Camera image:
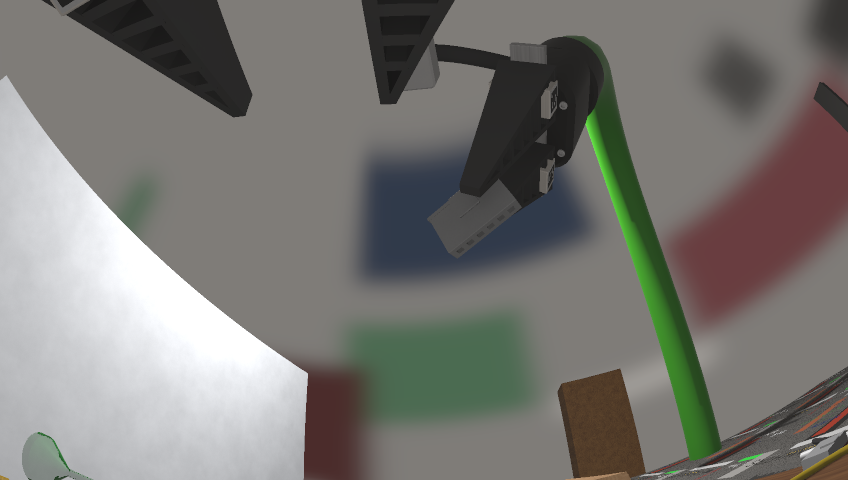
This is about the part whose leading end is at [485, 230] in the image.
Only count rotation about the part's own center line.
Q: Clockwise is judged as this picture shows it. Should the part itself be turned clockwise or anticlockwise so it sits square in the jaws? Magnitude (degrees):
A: clockwise, 28°

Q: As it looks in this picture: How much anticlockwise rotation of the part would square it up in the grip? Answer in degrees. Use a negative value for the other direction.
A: -28

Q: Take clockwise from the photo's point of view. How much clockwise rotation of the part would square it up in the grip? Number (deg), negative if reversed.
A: 28

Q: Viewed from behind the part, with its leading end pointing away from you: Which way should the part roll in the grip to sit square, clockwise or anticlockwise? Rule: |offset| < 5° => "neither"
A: anticlockwise
